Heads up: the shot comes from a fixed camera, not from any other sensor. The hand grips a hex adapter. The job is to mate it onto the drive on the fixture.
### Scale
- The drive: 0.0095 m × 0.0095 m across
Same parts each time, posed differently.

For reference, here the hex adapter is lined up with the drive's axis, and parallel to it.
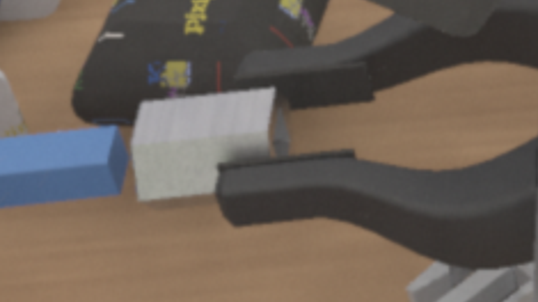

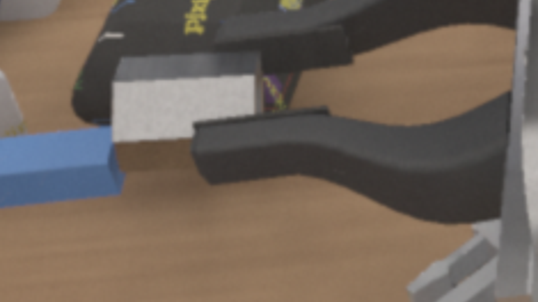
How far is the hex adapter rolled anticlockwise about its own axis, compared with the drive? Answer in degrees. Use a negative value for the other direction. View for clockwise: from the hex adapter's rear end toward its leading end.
-20
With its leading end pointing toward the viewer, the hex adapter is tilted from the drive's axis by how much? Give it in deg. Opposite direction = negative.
9
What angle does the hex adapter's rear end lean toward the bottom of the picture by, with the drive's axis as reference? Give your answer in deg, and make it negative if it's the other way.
3

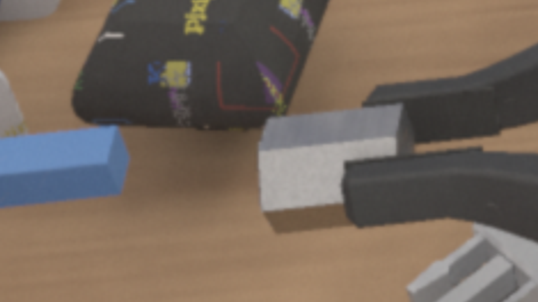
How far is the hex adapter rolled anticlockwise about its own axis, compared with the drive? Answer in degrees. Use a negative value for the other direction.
-14
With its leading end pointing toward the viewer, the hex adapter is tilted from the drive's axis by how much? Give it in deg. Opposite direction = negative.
0
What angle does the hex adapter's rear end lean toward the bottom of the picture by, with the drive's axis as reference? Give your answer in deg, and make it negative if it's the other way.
0
